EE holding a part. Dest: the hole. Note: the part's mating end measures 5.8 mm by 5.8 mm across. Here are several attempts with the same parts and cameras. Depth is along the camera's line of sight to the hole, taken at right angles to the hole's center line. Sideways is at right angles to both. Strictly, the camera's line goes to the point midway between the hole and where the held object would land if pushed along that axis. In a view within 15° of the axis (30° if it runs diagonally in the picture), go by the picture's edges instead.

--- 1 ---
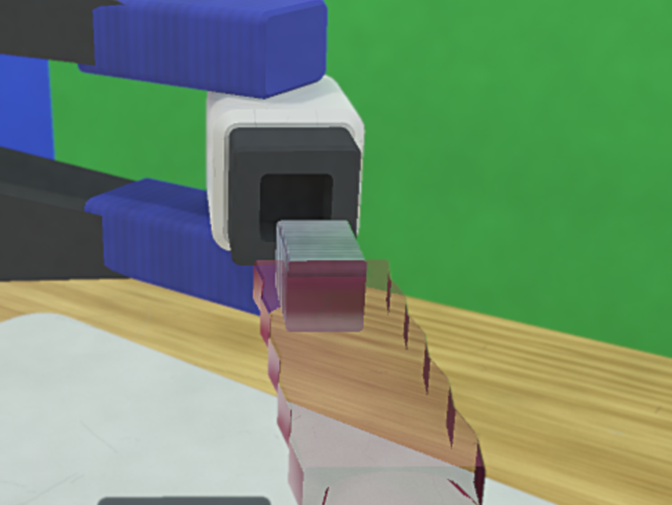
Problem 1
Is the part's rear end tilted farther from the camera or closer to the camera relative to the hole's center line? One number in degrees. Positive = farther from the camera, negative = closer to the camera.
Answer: 0
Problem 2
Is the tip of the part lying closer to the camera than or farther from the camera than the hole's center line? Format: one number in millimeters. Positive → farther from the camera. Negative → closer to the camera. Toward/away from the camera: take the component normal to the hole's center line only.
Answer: 0
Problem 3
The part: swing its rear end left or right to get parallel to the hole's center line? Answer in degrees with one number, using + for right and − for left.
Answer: 0
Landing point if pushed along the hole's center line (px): [295, 207]

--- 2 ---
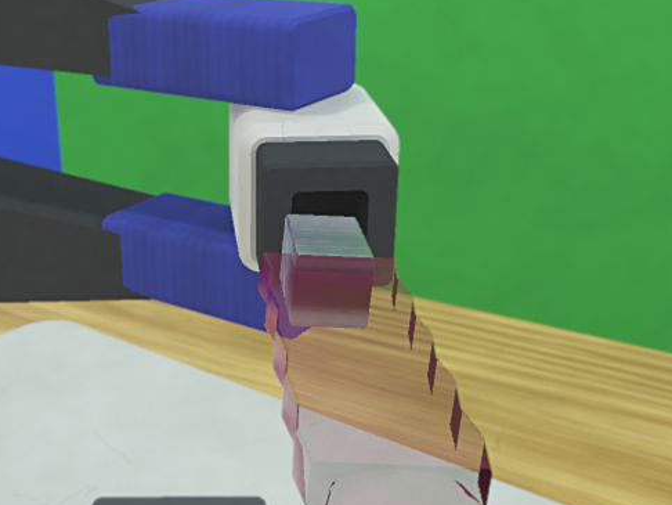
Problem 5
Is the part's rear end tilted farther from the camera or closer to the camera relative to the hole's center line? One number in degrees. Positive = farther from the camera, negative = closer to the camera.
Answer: 0
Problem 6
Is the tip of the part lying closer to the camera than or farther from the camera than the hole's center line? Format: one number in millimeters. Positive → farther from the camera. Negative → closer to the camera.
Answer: -1
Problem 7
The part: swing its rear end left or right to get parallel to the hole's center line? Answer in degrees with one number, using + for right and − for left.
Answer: 1
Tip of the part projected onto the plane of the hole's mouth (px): [309, 226]

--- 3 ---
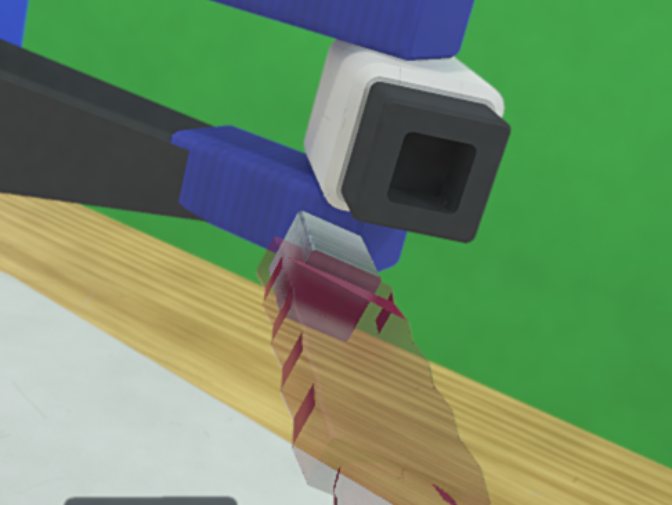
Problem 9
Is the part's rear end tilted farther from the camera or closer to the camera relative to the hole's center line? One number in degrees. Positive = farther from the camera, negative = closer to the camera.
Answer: 0
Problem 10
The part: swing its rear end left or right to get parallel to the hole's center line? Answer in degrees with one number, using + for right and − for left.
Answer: 0
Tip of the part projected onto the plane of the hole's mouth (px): [302, 217]

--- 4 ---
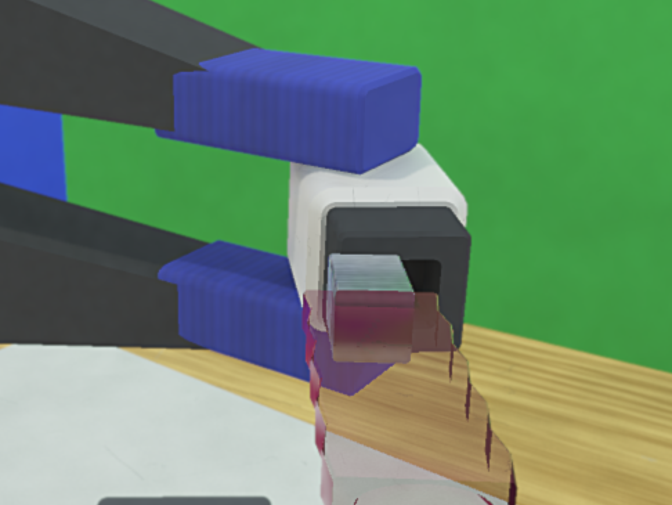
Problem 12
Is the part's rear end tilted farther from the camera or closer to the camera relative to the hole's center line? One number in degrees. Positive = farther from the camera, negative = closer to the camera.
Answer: -5
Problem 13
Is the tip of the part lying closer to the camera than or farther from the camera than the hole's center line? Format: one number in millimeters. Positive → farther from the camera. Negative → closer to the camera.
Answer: -4
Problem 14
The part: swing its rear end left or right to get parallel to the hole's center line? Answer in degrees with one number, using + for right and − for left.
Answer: 2
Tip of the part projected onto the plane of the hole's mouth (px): [353, 266]

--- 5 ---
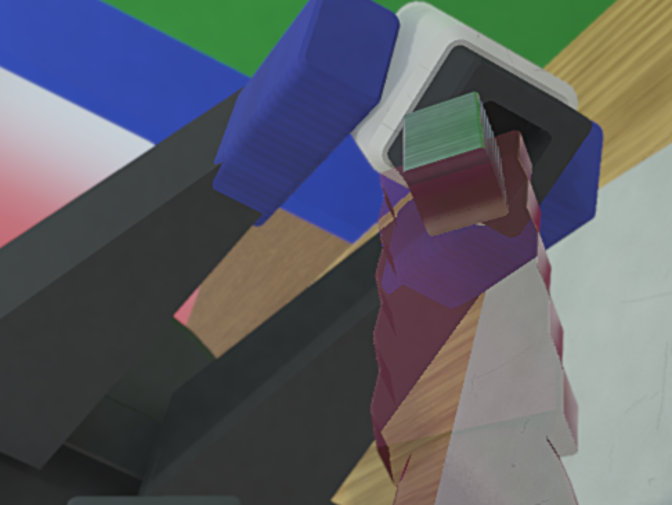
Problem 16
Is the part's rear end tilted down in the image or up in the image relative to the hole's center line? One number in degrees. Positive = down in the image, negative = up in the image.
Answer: 14
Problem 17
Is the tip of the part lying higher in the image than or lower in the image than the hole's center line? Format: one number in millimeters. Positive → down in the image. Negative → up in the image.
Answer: -3
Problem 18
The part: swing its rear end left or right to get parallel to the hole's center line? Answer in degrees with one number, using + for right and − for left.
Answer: 11
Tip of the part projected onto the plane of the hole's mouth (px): [437, 119]

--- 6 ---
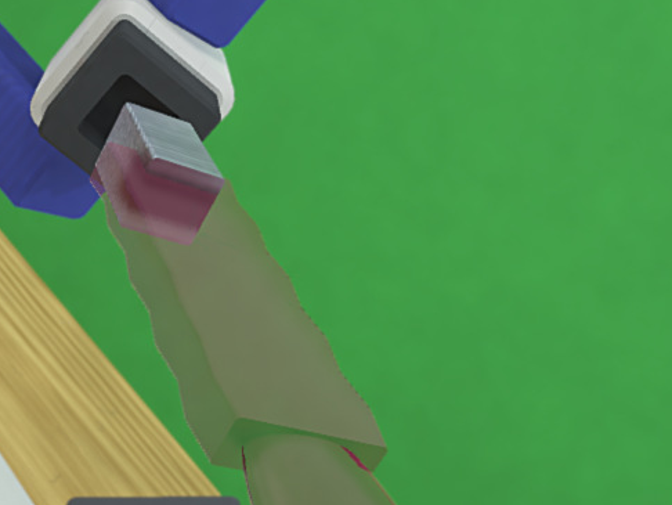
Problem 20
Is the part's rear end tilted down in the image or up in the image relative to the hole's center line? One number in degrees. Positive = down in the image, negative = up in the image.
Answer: 12
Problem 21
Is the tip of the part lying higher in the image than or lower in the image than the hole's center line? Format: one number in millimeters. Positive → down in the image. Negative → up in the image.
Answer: -1
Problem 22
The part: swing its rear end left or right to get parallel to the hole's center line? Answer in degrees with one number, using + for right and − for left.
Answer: -15
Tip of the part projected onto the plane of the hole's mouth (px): [144, 112]
